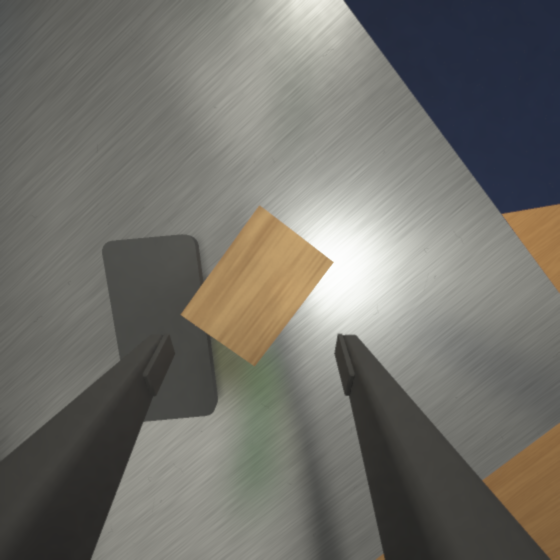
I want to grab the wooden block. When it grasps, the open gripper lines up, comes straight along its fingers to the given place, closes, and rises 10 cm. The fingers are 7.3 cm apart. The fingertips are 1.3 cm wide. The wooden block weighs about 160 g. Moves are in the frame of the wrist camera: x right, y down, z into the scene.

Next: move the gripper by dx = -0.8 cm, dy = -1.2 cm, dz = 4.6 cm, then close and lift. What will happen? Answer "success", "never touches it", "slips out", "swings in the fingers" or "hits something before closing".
success

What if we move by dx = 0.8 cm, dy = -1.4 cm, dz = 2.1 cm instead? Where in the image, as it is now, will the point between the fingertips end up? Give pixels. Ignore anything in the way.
(273, 307)

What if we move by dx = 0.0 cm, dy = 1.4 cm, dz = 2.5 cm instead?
(259, 356)

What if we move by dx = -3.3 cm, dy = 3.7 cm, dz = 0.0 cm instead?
(181, 426)

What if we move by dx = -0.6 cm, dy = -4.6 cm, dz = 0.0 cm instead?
(240, 240)

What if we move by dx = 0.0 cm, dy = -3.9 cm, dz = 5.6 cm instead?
(263, 264)

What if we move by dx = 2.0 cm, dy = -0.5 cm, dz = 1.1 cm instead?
(298, 326)

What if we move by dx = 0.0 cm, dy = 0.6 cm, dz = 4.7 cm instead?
(262, 334)

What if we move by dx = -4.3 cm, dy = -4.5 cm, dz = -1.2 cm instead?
(143, 239)
